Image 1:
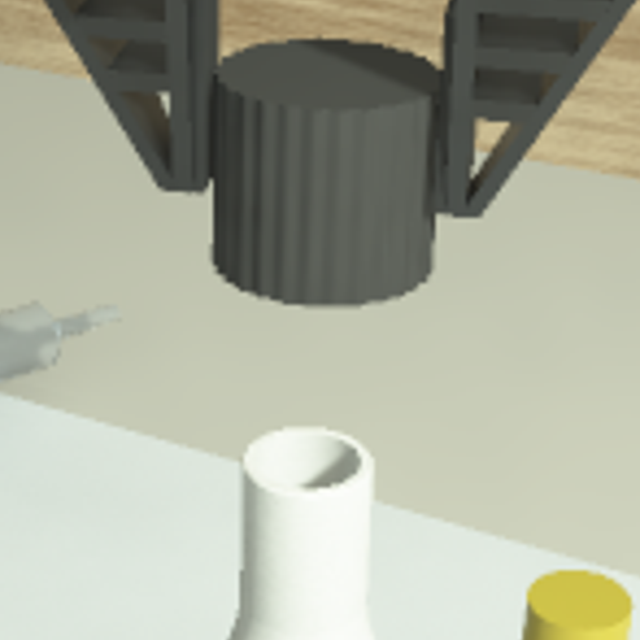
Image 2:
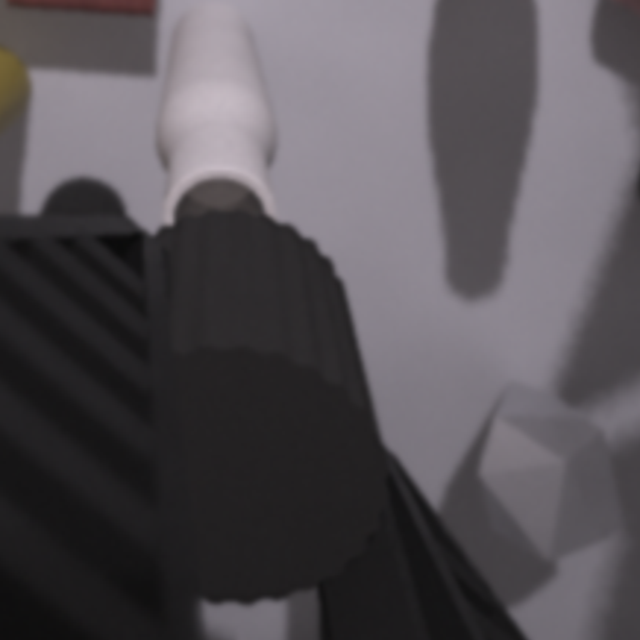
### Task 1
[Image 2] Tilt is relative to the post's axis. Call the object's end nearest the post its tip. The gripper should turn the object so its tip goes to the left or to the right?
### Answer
So the tip goes to the left.

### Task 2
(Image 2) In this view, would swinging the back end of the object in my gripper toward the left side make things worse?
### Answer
Yes

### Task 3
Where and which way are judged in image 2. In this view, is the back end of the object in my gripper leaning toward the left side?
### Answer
Yes

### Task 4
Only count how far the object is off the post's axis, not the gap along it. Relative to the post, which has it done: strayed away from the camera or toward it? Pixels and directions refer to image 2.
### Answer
toward

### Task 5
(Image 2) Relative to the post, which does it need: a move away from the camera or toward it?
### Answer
away

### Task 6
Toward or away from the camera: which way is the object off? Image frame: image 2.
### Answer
Toward the camera

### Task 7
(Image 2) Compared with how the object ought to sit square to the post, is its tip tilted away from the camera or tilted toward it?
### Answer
Toward it

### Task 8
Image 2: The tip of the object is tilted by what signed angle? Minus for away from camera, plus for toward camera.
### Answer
+2°

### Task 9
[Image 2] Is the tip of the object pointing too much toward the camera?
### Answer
Yes
